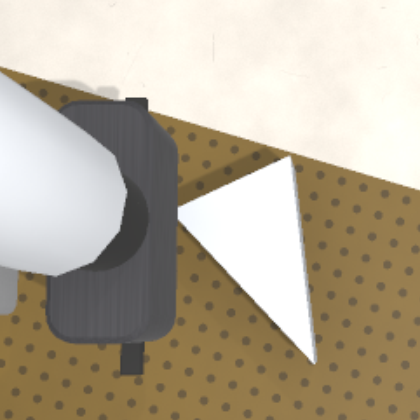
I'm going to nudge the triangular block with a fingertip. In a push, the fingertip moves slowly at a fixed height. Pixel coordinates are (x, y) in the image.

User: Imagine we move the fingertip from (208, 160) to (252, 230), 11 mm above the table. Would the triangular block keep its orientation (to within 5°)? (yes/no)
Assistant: yes

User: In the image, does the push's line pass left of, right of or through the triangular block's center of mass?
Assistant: Through it

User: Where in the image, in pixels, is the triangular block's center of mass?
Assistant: (262, 246)
